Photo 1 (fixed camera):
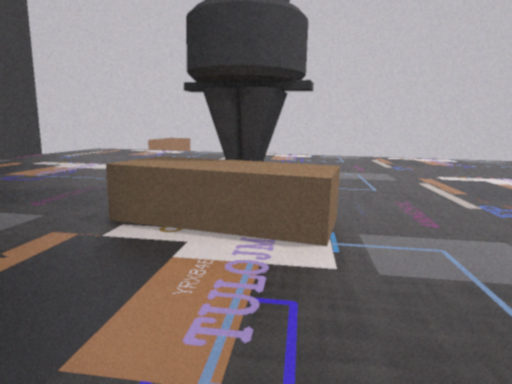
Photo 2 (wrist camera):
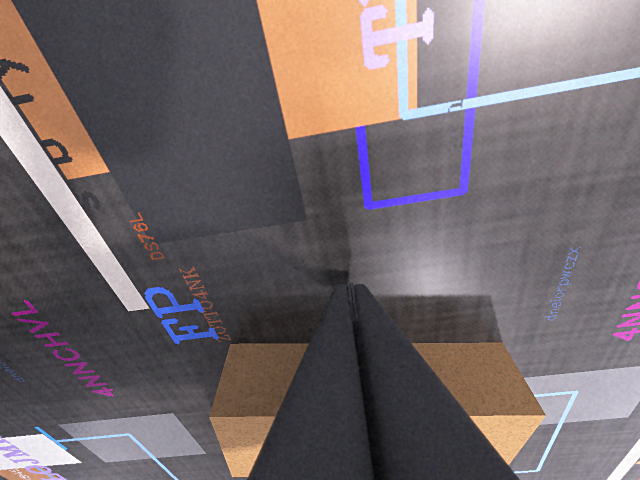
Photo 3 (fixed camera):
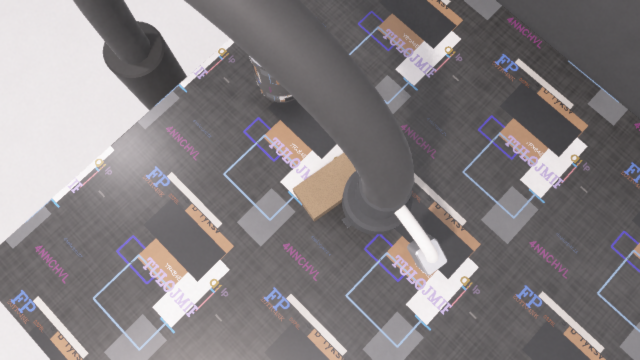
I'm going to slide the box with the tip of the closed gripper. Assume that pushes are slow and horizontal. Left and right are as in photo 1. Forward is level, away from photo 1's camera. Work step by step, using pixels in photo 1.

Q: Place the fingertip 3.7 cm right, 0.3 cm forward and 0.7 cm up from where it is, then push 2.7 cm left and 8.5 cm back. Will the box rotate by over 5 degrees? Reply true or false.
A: Center of mass: [226, 192]
Path: [296, 178] to [260, 204]
Looking along the push, its line passes 2.5 cm left of the center of mass.
Pushing on the left turns it clockwise.
Answer: true
